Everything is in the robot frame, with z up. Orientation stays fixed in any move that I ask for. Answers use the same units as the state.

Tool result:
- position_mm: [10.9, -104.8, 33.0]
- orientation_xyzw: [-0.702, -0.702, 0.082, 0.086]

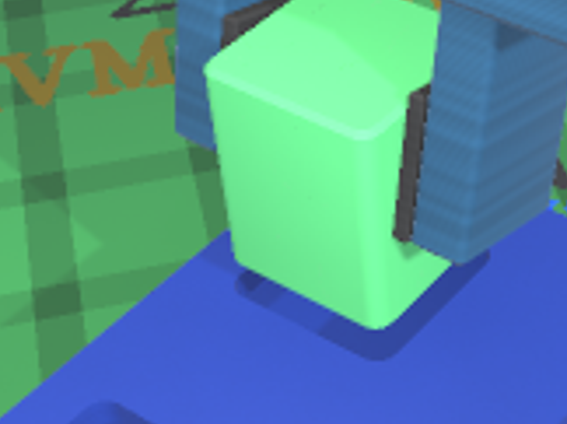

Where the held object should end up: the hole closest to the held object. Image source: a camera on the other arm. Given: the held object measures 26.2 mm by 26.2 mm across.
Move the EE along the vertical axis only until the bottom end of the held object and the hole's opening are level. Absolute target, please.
[10.9, -104.8, 28.5]
